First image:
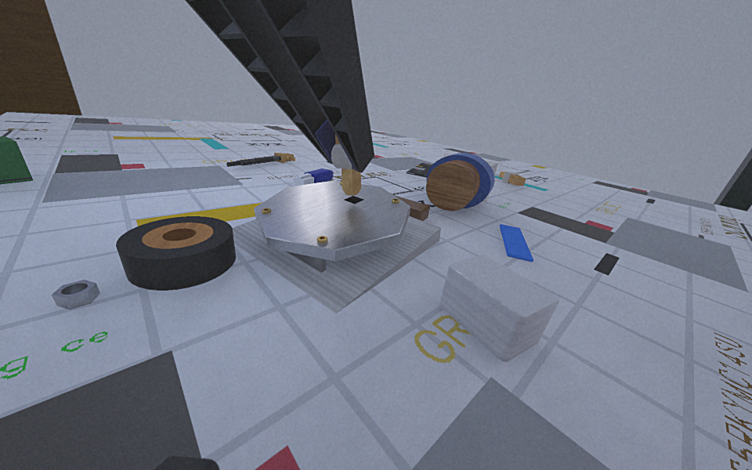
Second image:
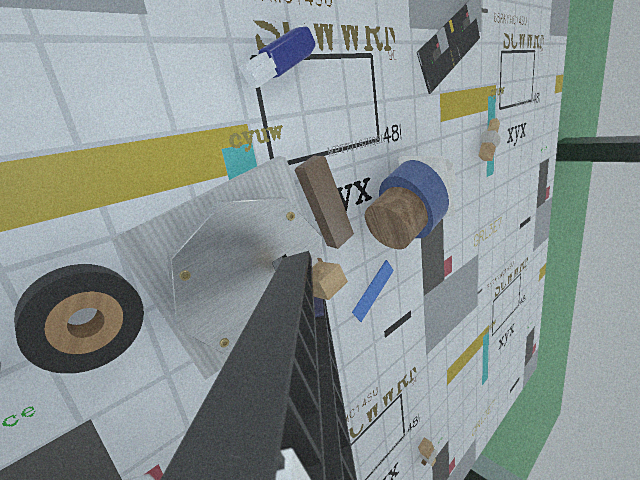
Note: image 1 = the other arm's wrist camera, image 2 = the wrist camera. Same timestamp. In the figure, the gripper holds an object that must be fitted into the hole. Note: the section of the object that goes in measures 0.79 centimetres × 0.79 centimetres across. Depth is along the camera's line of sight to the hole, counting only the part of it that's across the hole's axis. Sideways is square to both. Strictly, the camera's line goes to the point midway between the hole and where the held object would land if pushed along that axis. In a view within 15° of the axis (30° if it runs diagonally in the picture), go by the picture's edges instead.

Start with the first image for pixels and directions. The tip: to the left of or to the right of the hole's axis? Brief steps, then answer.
Tip at (351, 194), hole at (354, 199)
Gap along the axis ≈ 4.6 mm
Pushed straight in, it lands at (351, 201)
Its miss has a component of 2.2 px left
Scale that way ≈ 1.65 px/mm
Offset = 2.2 / 1.65 = 1.3 mm
Answer: Left

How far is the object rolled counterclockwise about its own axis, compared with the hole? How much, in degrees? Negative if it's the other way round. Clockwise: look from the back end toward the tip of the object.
2

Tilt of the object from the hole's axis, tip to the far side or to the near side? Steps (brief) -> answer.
If it were straight, the object would be seen about 67° from end-on
It's seen about 79° from end-on
Its back end leans 79 - 67 = 12° to the far side, so its tip points to the near side
Answer: Near side

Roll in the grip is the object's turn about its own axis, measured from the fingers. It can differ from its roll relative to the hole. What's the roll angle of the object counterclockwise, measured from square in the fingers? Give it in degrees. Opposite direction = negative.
1

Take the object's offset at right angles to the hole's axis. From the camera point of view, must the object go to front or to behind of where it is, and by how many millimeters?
To behind, 3.1 mm
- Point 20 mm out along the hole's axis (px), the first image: (354, 167)
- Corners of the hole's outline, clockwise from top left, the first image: (344, 199), (353, 195), (363, 199), (354, 203)
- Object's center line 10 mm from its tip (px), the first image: (351, 177)
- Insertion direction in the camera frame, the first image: [-0.05, 0.86, 0.51]
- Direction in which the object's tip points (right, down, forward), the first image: [0.00, 0.94, 0.33]
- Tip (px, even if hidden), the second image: (281, 272)
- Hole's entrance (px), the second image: (281, 265)
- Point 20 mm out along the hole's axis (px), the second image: (301, 276)
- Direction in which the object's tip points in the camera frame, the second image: [-0.65, -0.03, 0.76]
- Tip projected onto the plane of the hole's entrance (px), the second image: (277, 269)

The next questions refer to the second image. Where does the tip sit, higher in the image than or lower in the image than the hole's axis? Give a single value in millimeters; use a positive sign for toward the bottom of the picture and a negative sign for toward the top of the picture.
3.3

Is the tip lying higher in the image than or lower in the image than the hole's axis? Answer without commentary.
Lower

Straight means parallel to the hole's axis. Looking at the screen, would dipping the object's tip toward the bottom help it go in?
No

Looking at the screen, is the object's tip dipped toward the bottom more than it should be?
Yes
